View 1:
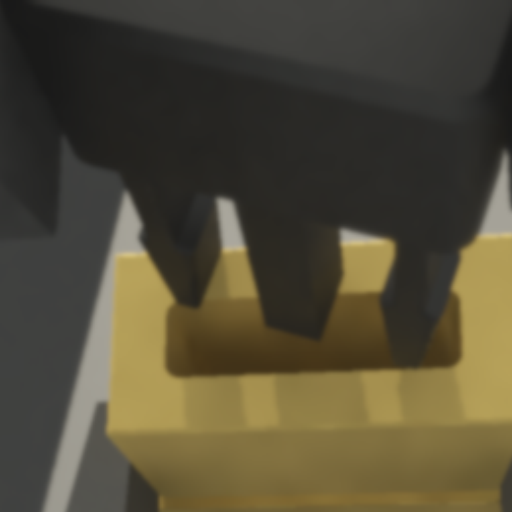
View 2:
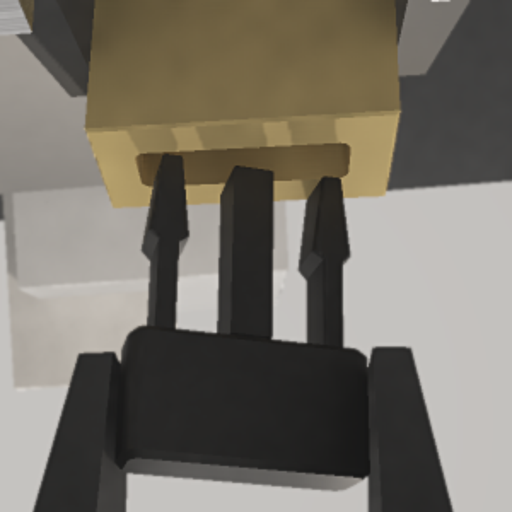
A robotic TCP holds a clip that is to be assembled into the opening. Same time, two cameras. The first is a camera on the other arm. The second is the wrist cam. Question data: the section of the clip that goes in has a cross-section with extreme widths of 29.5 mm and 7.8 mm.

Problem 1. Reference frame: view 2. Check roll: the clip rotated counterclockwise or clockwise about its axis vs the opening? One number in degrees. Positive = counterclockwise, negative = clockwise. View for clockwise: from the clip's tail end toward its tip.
-18.9

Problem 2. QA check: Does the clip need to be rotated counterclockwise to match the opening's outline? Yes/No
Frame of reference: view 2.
Yes

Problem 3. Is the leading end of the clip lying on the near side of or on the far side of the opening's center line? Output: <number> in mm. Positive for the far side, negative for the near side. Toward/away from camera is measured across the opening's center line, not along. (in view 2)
+3.2

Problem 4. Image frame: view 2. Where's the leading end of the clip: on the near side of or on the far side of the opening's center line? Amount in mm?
3.2 mm to the far side

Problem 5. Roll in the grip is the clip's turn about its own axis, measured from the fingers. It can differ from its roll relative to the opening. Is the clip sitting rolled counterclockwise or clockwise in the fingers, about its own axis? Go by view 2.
clockwise

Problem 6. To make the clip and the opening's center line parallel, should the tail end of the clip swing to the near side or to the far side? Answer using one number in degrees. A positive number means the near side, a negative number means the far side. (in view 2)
+1.3
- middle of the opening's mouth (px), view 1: (310, 333)
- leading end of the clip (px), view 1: (305, 302)
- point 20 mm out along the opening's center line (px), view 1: (293, 240)
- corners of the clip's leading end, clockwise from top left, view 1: (198, 238), (442, 302), (419, 371), (173, 303)
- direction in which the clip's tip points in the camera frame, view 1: [0.12, 0.27, 0.96]
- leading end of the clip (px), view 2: (246, 180)
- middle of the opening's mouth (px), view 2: (241, 166)
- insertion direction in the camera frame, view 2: [0.05, -0.95, 0.31]
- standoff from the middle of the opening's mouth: 0.3 mm
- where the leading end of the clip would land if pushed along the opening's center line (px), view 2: (246, 178)
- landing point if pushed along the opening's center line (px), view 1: (305, 304)

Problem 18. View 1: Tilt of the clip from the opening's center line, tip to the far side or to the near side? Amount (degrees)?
1.2° to the near side
